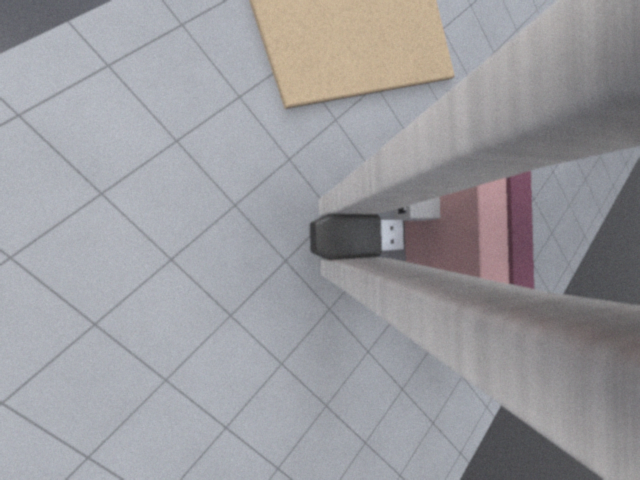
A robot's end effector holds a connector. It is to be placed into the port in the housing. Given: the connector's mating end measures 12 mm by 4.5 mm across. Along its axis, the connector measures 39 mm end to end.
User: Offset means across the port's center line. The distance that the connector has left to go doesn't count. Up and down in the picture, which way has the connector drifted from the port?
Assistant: Down
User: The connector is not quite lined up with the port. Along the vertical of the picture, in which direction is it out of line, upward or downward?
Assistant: Downward
